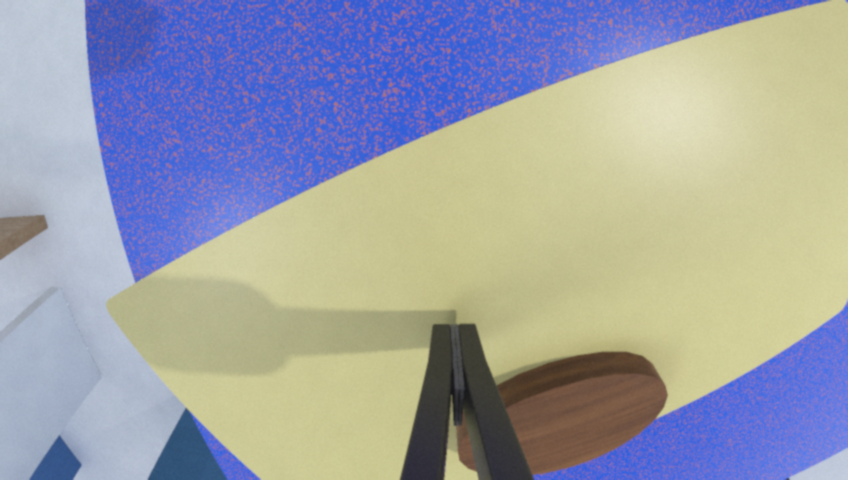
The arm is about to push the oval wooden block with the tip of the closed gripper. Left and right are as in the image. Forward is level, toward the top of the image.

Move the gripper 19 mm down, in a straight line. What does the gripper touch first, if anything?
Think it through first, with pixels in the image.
Path of the gripper's tip: (453, 342) to (451, 318)
Height above the table: 11 mm to -8 mm
After 12 mm, a finger hits the table at (455, 309).
Answer: The table
